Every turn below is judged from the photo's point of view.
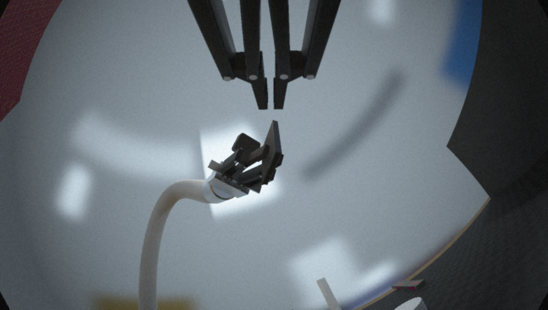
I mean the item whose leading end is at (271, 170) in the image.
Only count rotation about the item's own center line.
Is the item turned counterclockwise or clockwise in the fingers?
counterclockwise
